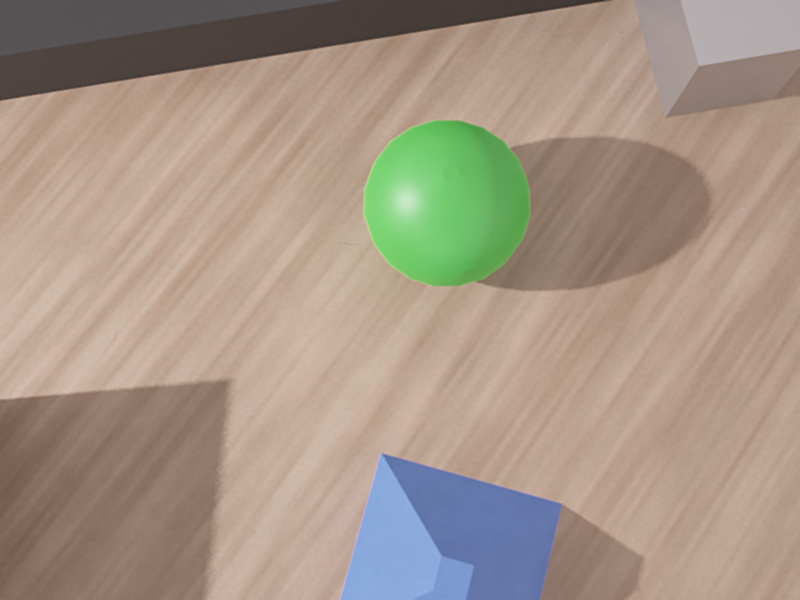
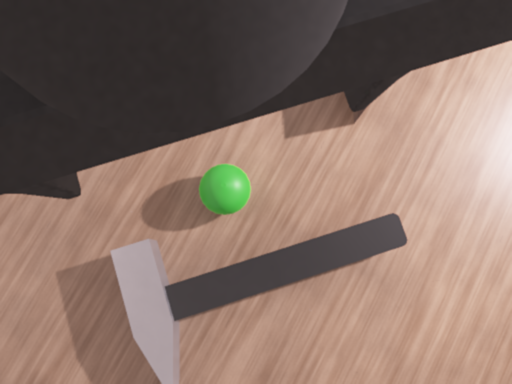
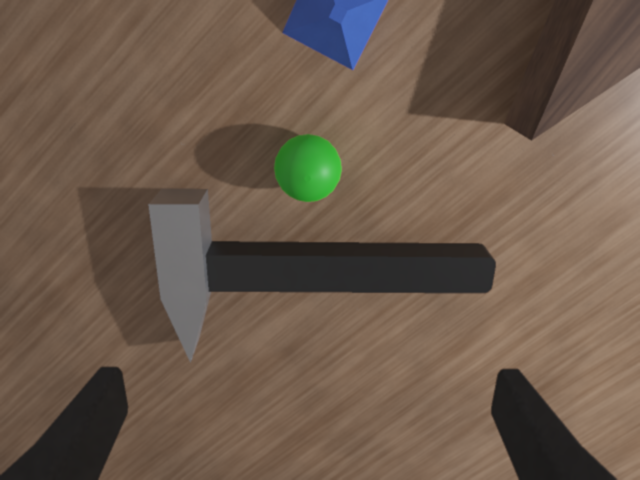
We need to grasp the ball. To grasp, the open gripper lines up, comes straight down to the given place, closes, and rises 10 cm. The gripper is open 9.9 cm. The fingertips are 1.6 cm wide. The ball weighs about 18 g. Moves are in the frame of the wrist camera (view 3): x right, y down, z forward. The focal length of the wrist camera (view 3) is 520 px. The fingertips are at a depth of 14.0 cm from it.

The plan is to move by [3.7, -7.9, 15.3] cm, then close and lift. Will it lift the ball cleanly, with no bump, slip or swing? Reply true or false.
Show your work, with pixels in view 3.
Open fingertips: [293, 169] and [468, 171]
Their height above the table: 2.5 cm
Way in: a finger hits the ball at [292, 176].
Answer: false
